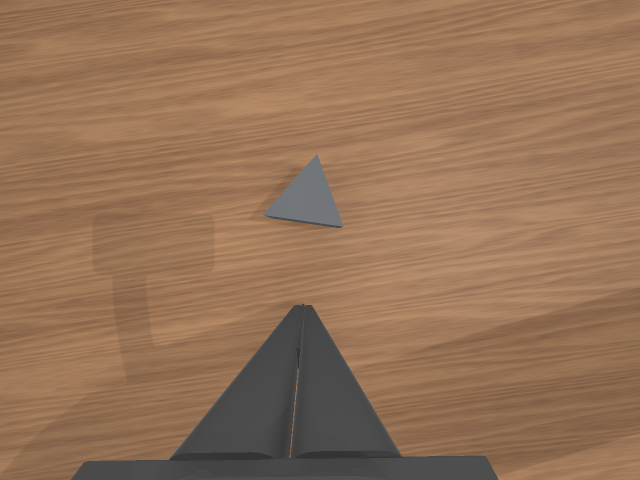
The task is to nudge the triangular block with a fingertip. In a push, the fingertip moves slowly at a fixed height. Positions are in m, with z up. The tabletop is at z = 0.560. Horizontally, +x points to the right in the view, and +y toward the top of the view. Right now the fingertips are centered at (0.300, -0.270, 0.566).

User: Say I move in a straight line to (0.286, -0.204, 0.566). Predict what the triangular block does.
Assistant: It slides, and turns clockwise by about 55° (seen from above).

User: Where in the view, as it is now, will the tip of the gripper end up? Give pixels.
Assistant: (276, 186)

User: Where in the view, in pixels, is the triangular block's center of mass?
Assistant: (309, 202)
